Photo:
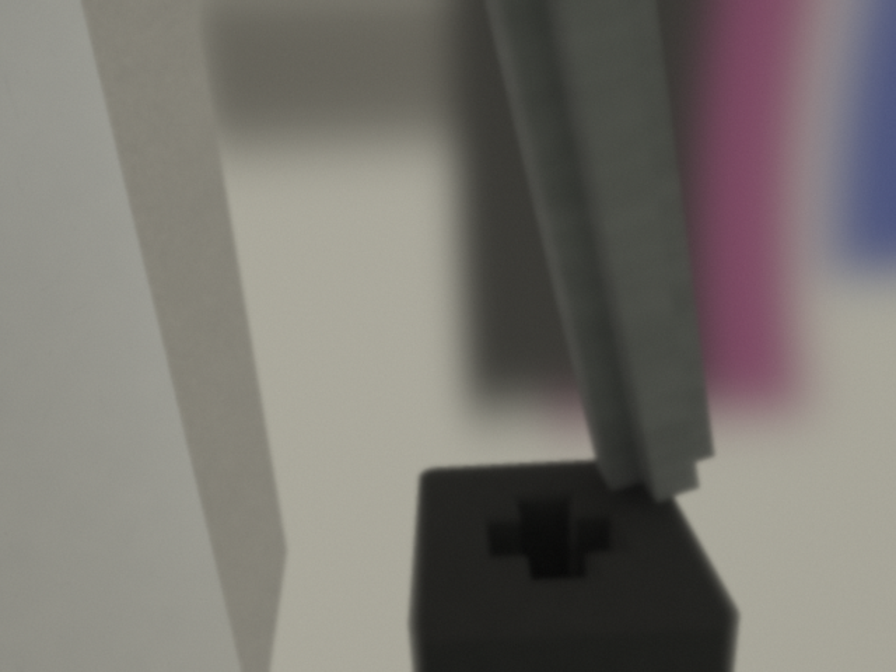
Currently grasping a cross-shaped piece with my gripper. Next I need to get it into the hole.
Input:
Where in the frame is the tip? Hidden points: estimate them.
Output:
(654, 464)

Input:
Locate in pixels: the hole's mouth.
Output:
(551, 532)

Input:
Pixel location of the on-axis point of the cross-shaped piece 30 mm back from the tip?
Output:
(591, 125)

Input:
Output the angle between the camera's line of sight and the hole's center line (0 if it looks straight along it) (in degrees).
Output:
54°

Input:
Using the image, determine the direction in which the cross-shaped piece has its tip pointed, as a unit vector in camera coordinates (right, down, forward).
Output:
[0.28, 0.84, 0.46]

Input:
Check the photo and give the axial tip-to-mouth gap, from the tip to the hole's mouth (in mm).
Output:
1.3 mm

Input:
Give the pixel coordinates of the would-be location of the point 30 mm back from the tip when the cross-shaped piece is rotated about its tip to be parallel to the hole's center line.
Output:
(671, 98)

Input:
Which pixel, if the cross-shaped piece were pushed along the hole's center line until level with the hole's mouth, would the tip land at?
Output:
(654, 477)

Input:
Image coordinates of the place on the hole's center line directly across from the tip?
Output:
(551, 517)

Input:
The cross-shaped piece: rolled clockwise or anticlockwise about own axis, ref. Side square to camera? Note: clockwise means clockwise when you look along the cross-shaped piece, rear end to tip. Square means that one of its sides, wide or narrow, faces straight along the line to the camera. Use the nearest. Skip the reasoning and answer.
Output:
anticlockwise

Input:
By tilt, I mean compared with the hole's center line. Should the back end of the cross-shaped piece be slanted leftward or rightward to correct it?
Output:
It should be slanted rightward.

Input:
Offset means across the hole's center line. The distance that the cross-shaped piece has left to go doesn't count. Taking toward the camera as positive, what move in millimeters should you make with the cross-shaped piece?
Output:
9.1 mm

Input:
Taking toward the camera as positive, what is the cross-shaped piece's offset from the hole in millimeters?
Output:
-9.1 mm

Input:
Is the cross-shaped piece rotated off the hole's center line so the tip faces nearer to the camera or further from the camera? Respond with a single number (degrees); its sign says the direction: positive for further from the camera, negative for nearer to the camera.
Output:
12

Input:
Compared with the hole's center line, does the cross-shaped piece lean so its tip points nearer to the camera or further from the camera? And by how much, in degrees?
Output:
further, 12°

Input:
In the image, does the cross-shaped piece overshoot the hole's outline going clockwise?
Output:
No.

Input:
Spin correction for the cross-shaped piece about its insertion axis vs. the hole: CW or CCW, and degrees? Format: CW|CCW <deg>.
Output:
CW 8
